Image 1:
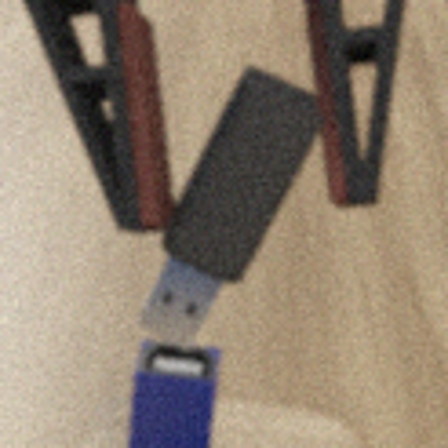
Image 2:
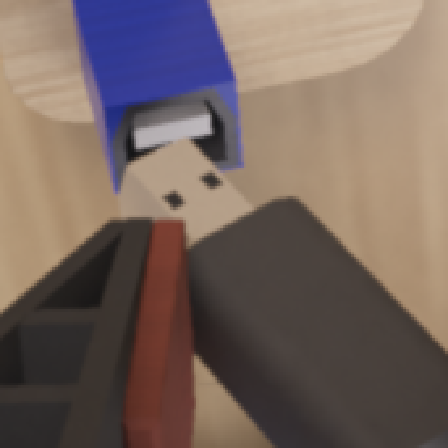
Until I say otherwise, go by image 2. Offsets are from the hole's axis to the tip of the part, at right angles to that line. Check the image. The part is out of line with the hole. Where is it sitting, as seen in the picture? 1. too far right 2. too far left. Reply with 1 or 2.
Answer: 2

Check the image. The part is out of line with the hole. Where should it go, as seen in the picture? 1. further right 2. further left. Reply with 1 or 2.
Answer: 1

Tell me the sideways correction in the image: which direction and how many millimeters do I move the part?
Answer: Right, 2.3 mm

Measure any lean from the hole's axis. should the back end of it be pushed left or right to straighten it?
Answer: left

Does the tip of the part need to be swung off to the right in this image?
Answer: Yes.

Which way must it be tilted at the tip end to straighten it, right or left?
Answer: right
